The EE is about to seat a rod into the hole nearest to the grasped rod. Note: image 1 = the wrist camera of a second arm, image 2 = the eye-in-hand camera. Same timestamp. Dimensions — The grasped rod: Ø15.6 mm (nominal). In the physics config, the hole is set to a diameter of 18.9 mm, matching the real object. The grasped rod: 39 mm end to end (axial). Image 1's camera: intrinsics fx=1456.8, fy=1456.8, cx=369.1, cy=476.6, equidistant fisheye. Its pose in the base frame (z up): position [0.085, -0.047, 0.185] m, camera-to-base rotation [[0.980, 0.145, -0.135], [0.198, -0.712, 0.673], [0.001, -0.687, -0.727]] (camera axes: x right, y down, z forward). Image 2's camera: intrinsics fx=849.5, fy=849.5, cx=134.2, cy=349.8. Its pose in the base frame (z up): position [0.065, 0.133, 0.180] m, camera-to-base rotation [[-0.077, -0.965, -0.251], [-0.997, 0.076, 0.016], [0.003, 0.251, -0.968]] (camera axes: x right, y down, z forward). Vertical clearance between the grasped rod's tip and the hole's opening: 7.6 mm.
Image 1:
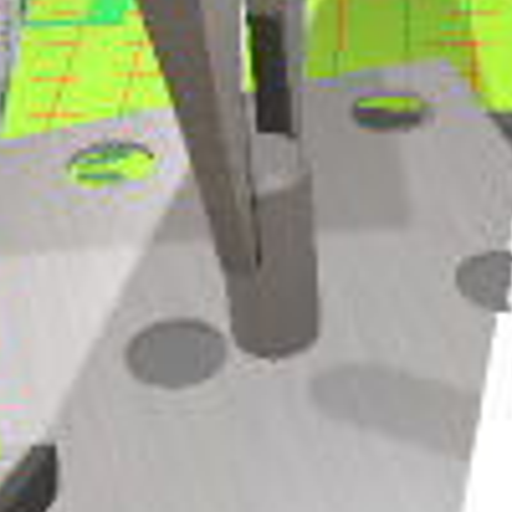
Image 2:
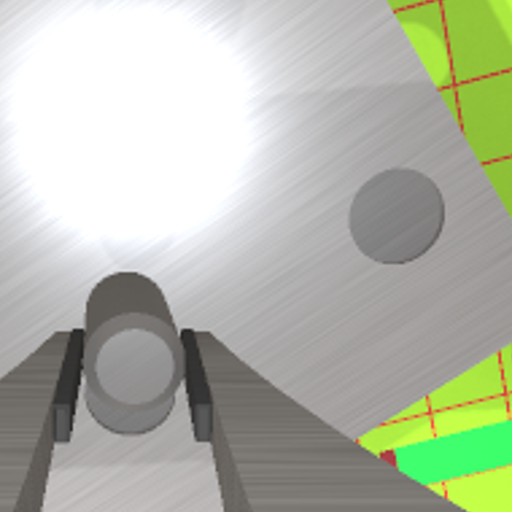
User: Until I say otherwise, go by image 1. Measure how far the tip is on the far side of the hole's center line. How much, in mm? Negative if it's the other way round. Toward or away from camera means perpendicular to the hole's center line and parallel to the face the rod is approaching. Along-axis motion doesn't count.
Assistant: -6.9
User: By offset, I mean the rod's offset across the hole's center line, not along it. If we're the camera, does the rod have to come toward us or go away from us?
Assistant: away from us
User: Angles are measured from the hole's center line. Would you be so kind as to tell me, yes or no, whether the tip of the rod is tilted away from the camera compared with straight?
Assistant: Yes
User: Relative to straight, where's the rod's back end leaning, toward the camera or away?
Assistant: It's leaning toward the camera.
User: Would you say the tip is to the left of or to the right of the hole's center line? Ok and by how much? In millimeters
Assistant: 17.9 mm right
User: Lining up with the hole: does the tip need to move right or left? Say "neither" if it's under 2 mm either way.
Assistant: left
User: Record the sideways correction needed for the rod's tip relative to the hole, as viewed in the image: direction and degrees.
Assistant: Left, 2°
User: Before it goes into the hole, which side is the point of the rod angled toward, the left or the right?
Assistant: It's angled toward the right.
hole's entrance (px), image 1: (176, 352)
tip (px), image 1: (276, 336)
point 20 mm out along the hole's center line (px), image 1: (166, 265)
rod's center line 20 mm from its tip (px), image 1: (268, 247)
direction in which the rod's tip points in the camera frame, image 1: [0.02, 0.66, 0.75]
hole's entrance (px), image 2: (130, 392)
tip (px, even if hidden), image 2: (126, 309)
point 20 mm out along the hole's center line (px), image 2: (130, 425)
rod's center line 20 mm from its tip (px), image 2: (130, 335)
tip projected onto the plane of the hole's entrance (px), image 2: (126, 301)
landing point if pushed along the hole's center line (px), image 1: (278, 369)
